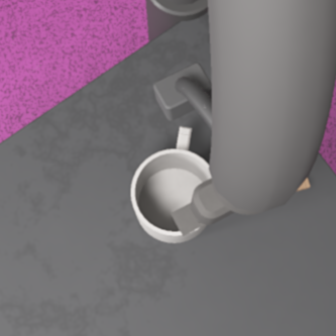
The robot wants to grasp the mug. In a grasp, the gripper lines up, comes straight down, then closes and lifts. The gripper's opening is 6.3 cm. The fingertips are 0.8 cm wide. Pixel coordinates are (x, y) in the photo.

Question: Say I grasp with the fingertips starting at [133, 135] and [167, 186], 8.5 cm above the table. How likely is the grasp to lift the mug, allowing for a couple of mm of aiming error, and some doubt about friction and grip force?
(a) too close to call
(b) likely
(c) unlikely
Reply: a
